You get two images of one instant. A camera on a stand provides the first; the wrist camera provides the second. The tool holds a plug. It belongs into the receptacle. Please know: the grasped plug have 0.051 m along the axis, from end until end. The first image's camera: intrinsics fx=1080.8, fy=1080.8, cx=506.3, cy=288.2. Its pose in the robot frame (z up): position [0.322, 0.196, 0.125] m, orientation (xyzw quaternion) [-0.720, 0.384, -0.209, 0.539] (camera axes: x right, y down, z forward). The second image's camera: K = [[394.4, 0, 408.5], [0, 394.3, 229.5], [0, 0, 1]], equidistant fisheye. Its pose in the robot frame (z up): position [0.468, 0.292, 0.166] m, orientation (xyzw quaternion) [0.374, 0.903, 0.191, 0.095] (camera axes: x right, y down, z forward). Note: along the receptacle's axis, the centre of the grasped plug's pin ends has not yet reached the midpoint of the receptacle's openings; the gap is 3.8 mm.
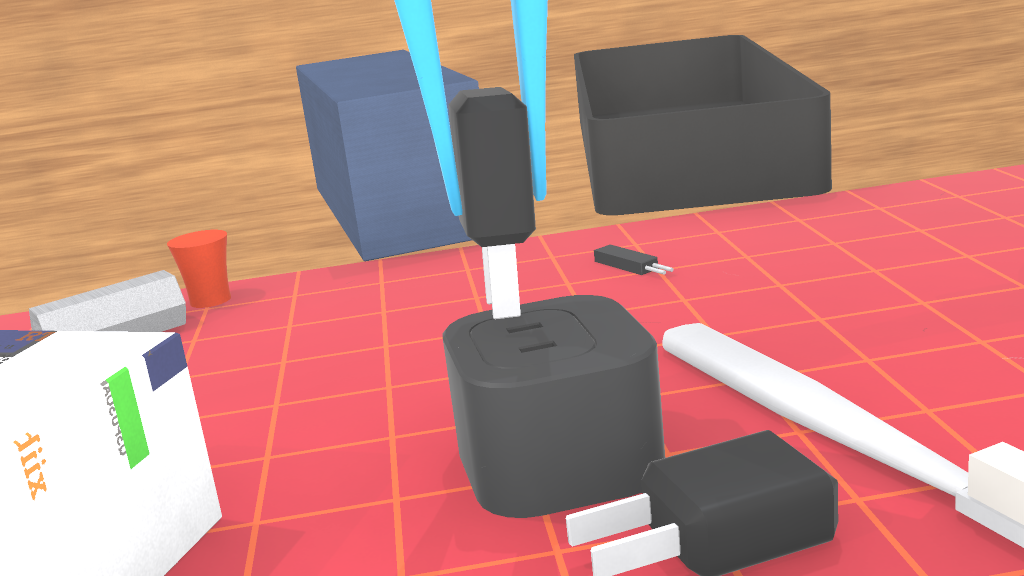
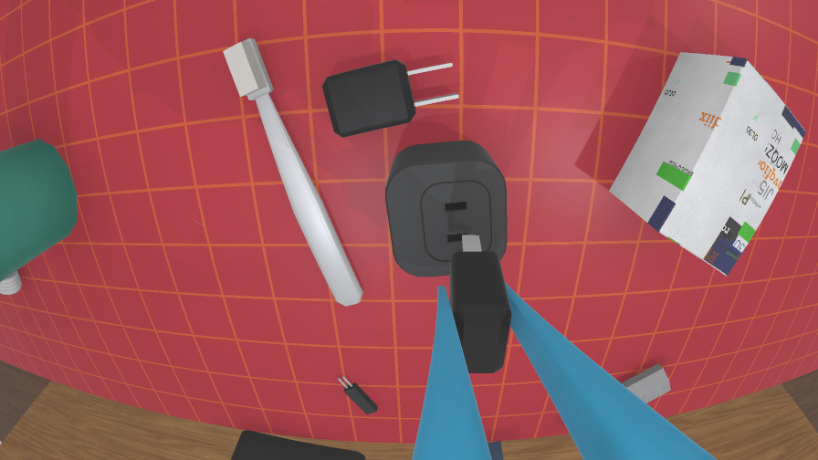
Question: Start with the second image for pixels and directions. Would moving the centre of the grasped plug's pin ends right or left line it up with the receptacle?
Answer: Left
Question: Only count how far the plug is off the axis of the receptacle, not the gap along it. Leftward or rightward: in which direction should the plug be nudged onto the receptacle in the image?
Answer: Leftward
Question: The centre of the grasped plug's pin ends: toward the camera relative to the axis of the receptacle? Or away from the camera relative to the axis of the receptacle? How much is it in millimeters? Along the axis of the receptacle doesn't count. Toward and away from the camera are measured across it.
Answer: Away, 11 mm
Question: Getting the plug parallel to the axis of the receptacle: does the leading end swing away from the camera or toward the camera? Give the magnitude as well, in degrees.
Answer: Away, 2.9°
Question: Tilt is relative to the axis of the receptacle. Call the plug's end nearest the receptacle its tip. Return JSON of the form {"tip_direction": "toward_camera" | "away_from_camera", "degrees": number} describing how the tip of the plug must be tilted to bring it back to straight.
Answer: {"tip_direction": "away_from_camera", "degrees": 2.9}
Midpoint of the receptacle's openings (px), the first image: [530, 336]
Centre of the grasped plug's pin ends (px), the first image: [503, 309]
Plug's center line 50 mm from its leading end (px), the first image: [485, 97]
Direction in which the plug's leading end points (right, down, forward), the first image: [0.08, 0.96, 0.27]
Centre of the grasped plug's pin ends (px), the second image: [469, 251]
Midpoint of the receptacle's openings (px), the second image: [457, 222]
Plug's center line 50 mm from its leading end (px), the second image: [479, 346]
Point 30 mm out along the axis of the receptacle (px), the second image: [465, 262]
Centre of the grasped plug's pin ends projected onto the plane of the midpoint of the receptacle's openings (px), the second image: [468, 246]
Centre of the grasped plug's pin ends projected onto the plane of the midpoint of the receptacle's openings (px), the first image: [505, 324]
